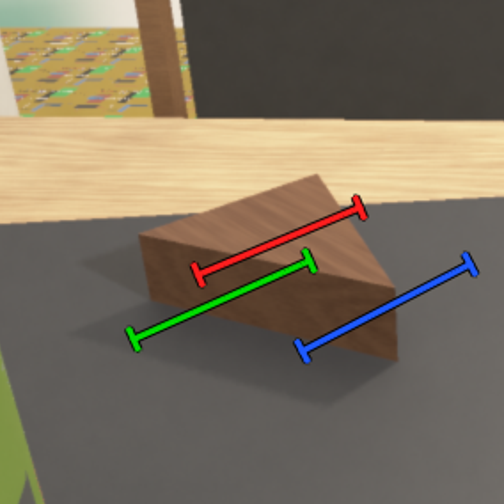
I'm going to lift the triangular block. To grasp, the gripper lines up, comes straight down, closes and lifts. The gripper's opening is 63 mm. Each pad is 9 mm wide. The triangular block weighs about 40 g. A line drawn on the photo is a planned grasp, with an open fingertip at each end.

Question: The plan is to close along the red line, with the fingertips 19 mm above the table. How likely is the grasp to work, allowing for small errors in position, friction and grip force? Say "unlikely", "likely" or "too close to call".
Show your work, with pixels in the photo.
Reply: Open fingertips: (198, 274) and (359, 207)
Way in: clear.
The fingers overlap it by 5 mm from their tips.
Width at the pads: 49 mm
Once gripped, the pads press on it about 25° from head-on.
Weight: about 40 g
Center of mass: (283, 259), 1 mm horizontally from the middle of where it's gripped
The pads can hold that.
Answer: likely
